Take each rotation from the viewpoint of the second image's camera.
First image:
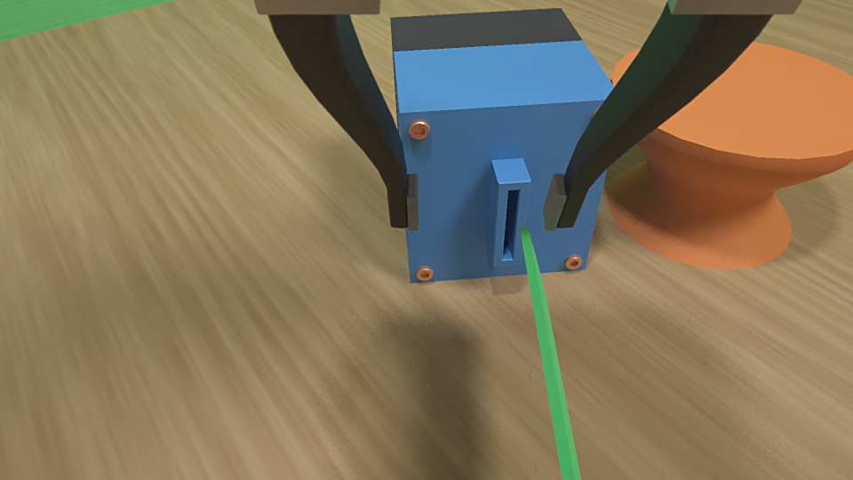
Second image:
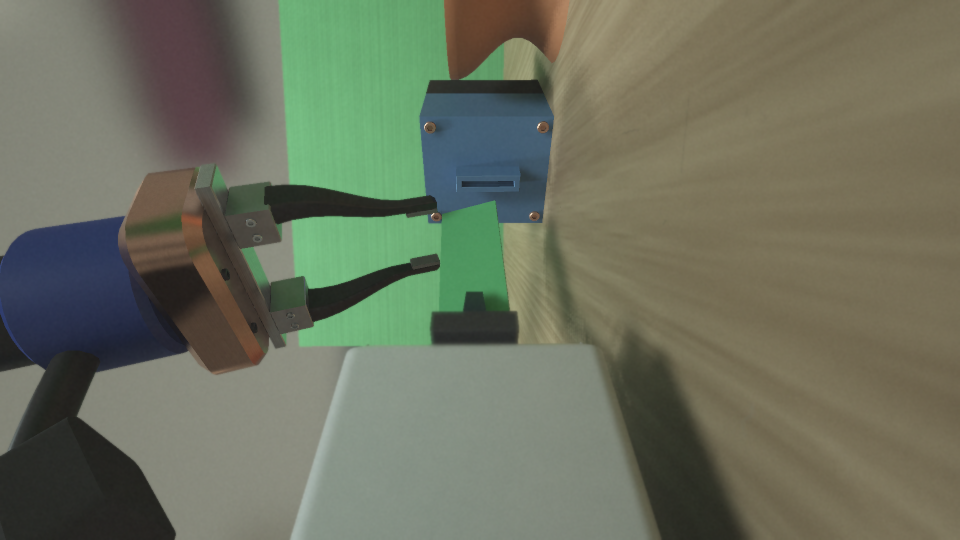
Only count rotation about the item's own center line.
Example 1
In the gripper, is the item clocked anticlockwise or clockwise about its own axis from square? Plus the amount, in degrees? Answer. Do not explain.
anticlockwise, 16 degrees
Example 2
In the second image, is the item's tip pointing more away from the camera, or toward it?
away
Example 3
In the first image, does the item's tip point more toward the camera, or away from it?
away
